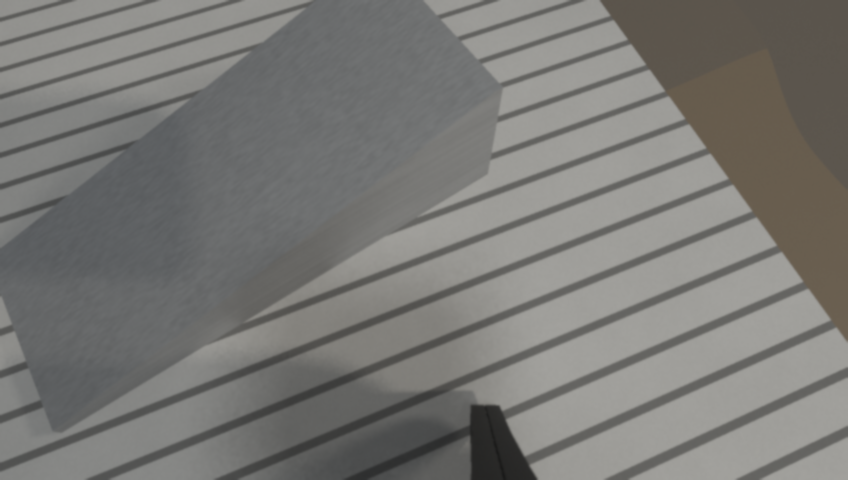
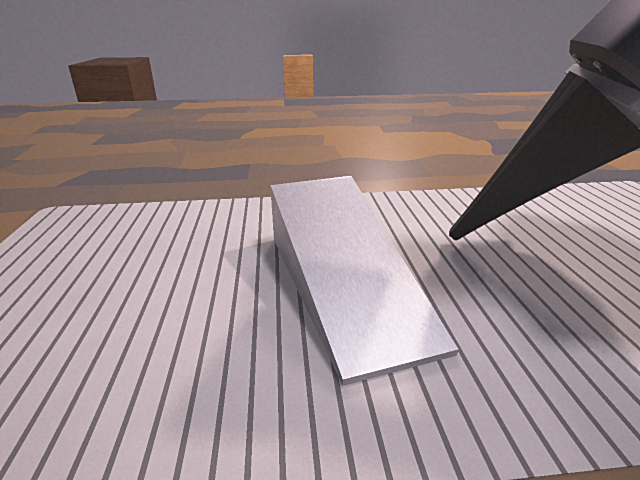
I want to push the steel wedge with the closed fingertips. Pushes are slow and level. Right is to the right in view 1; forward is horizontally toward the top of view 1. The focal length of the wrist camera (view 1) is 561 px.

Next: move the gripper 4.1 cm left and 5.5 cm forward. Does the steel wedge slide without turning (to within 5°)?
Yes.

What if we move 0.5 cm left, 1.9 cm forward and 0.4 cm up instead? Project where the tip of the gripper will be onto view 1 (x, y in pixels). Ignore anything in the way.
(456, 315)

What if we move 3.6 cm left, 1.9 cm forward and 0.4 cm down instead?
(312, 323)

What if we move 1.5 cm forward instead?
(480, 337)
